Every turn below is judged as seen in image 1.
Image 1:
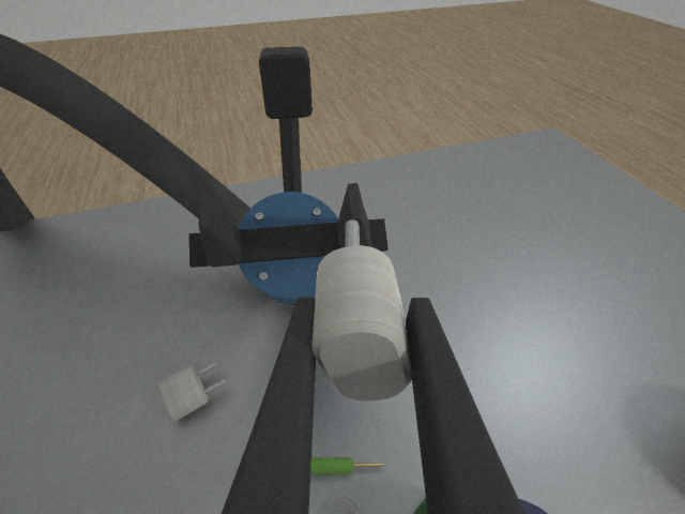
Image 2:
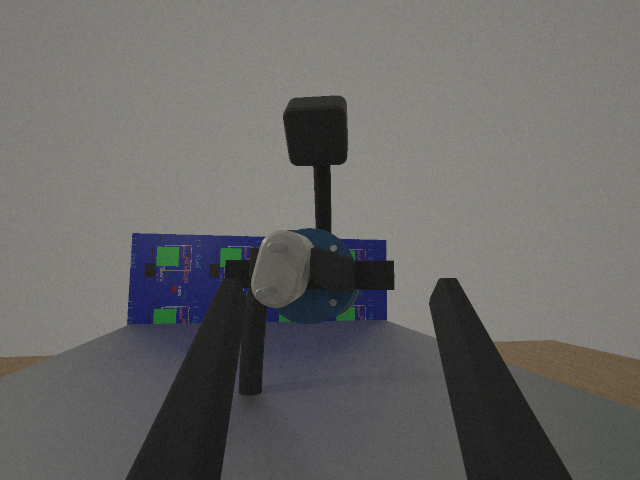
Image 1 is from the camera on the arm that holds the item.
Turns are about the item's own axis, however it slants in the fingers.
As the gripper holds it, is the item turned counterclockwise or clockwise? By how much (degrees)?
14.9° counterclockwise
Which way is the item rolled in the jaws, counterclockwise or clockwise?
counterclockwise
